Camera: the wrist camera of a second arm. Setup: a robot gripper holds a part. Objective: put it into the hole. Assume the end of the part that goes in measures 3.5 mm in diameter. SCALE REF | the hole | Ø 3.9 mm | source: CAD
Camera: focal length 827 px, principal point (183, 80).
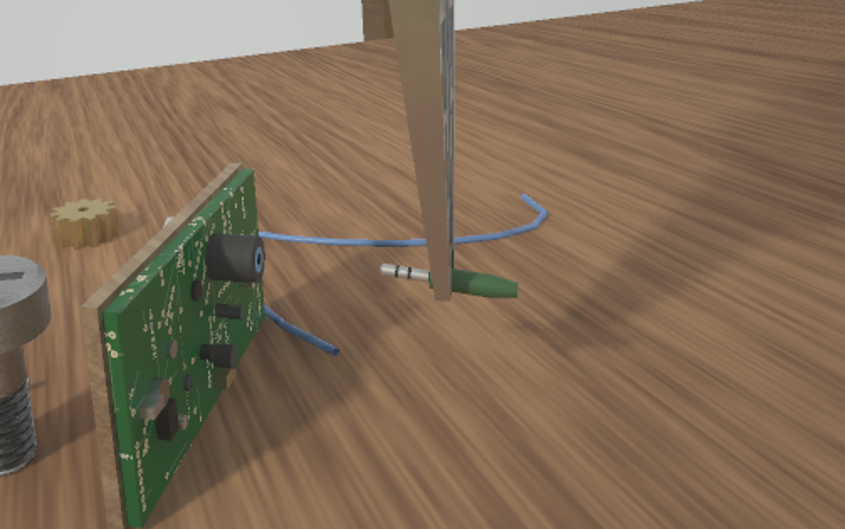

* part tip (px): (380, 269)
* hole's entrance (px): (258, 259)
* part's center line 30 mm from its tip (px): (489, 286)
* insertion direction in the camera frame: [-0.93, 0.02, 0.37]
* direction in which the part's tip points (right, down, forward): [-0.93, -0.08, 0.35]
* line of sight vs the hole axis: 74 degrees
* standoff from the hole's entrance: 37 mm
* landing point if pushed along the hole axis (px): (259, 261)
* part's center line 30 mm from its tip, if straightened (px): (490, 276)
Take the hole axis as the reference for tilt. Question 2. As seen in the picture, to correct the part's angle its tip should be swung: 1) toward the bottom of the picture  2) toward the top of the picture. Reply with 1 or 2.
1
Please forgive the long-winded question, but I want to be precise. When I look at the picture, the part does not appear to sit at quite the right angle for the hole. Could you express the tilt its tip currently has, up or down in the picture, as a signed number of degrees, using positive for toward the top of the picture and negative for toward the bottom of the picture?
+5°
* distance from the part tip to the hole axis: 1 mm
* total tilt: 6 degrees
